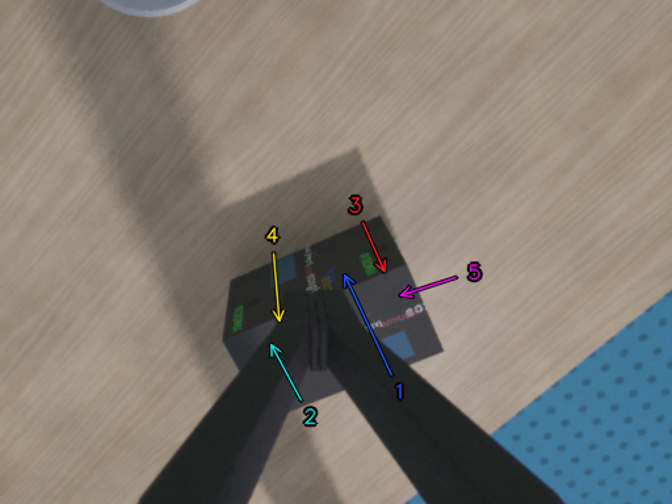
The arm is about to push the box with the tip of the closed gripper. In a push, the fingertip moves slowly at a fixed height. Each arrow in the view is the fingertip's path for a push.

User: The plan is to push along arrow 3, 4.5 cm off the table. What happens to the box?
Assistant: It slides, and turns clockwise by about 20° (seen from above).
